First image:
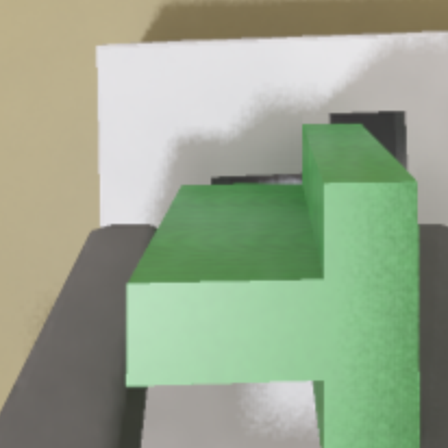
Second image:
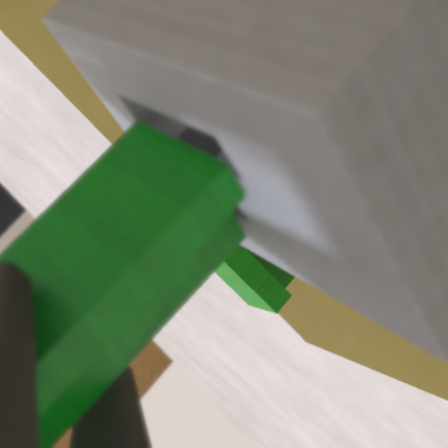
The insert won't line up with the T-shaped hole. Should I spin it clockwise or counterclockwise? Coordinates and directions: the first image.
Spin it 1.8° counterclockwise.
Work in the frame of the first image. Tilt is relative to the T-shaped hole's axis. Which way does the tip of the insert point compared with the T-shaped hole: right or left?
Left
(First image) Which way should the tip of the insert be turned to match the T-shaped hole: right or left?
Right
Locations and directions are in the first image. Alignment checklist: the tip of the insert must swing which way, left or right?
right
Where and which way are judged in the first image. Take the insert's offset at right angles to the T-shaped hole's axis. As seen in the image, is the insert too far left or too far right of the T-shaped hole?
Too far left
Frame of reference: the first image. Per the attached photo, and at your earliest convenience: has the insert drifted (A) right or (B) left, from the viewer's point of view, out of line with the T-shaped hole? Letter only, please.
B
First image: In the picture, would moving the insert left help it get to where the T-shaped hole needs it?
No
